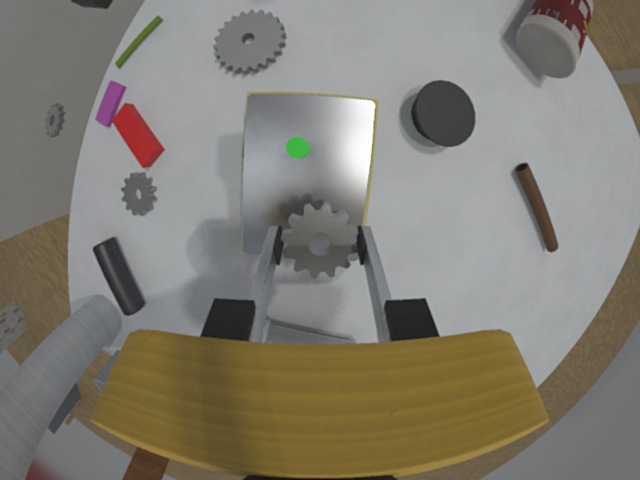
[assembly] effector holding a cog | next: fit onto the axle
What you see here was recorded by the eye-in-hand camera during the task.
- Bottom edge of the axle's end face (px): [297, 158]
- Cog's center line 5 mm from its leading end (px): [320, 241]
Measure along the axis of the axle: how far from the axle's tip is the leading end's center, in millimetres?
Hard to tell from nearly end-on: probably 0 to 9 mm. A look from the side would settle it.
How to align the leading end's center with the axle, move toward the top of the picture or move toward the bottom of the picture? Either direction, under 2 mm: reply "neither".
Up
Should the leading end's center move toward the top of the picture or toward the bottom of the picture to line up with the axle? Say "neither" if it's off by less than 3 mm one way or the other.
Up
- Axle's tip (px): [296, 147]
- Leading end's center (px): [319, 238]
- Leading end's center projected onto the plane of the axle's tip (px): [319, 236]
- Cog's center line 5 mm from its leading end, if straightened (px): [319, 241]
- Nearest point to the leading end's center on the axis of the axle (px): [296, 146]
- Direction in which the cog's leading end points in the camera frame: [-0.03, -0.32, 0.95]
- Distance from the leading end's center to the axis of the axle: 49.1 mm
